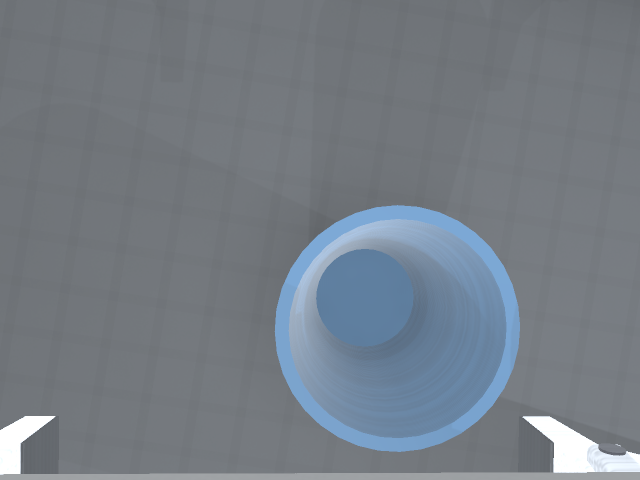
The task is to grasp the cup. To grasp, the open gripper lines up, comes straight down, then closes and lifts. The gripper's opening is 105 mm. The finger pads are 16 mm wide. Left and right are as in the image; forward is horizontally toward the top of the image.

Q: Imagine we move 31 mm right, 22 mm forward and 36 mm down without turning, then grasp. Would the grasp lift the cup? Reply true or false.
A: true

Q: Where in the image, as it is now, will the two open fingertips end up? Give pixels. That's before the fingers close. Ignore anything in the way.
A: (219, 324) and (570, 327)
